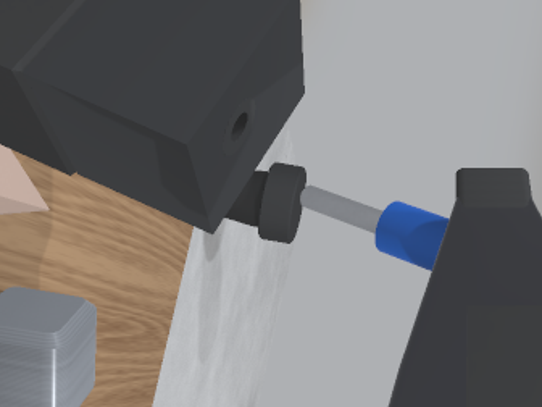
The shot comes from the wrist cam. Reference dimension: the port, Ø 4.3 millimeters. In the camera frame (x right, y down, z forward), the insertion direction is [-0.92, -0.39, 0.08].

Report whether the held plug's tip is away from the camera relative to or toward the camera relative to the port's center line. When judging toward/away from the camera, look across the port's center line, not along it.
away
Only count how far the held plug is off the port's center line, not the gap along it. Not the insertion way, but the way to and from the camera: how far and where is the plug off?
32.2 mm too far from the camera
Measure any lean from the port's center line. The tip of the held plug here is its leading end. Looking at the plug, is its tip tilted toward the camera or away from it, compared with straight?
away
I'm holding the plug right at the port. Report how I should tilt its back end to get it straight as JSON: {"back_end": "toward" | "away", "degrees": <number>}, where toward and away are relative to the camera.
{"back_end": "away", "degrees": 21}
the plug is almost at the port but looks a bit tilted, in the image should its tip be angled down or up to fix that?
its tip should be angled up.
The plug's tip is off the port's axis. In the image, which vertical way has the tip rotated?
Down
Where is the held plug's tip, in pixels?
(305,195)
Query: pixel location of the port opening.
(239,126)
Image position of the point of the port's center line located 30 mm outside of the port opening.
(442,215)
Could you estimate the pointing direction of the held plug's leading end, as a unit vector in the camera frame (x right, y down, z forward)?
[-0.86, -0.28, 0.43]
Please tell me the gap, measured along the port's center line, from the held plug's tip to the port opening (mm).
4.1 mm
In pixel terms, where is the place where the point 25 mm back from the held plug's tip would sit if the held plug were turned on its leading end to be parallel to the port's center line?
(436,253)
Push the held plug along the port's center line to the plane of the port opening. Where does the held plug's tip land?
(284,185)
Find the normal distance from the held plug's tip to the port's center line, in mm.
32.7 mm
